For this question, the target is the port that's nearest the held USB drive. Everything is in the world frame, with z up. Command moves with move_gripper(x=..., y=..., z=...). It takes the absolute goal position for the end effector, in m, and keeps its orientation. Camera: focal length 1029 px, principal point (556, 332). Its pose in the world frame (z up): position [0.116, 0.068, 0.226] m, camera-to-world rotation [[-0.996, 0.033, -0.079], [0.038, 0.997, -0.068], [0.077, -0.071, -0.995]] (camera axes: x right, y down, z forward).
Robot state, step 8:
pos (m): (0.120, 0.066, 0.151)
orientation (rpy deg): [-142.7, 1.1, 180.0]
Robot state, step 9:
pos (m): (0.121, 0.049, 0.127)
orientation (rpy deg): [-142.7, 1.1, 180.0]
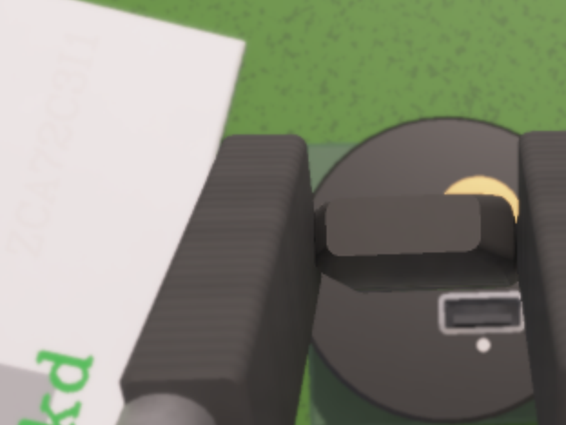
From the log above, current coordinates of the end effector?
(0.121, 0.049, 0.127)
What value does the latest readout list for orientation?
[-142.7, 1.1, 180.0]
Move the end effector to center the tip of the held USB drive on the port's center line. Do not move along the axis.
move_gripper(x=0.117, y=0.050, z=0.127)
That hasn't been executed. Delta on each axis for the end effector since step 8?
(0.001, -0.017, -0.024)
